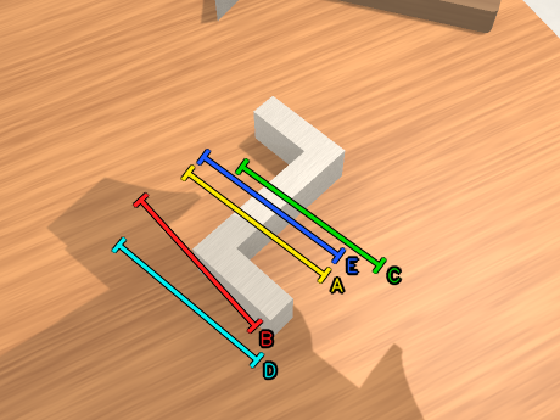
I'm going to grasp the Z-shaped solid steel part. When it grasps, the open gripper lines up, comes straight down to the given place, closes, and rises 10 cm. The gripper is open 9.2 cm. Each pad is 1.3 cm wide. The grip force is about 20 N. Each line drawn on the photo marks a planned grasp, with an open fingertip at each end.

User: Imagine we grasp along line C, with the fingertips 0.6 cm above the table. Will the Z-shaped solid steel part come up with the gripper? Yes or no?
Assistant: Yes
